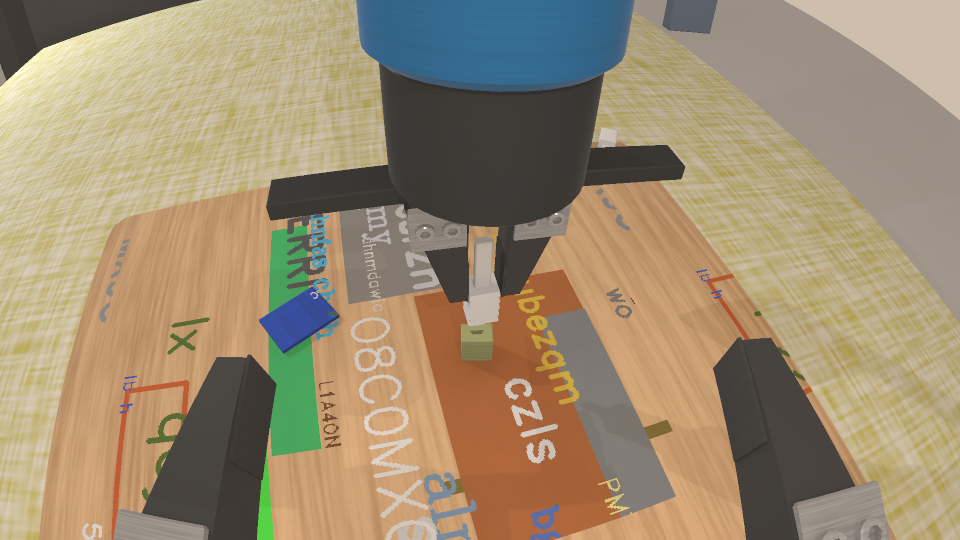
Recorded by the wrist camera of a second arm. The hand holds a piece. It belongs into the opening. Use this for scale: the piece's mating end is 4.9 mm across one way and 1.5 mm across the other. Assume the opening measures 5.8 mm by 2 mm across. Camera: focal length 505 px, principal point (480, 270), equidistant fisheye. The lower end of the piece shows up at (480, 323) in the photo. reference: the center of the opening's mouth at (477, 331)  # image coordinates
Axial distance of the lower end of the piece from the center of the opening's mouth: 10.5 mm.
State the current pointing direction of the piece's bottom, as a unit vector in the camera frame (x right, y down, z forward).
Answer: [-0.03, 0.69, 0.72]
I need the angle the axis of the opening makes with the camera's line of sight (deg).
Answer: 37°
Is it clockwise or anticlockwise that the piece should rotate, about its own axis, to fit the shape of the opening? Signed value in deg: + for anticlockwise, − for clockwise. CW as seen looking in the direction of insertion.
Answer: -12
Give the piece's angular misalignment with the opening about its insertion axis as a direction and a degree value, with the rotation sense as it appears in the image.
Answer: anticlockwise 12 deg
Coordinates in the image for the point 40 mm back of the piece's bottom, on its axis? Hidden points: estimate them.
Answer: (483, 250)
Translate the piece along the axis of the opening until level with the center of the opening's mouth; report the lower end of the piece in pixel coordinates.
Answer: (479, 339)
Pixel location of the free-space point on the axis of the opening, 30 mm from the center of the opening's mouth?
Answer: (478, 283)
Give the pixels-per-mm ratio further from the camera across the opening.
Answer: 1.9
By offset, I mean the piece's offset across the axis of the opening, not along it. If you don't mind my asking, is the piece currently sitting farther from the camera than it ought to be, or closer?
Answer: closer
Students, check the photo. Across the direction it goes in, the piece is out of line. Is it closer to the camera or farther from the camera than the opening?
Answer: Closer
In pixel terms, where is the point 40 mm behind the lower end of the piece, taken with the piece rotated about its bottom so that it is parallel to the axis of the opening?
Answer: (483, 250)
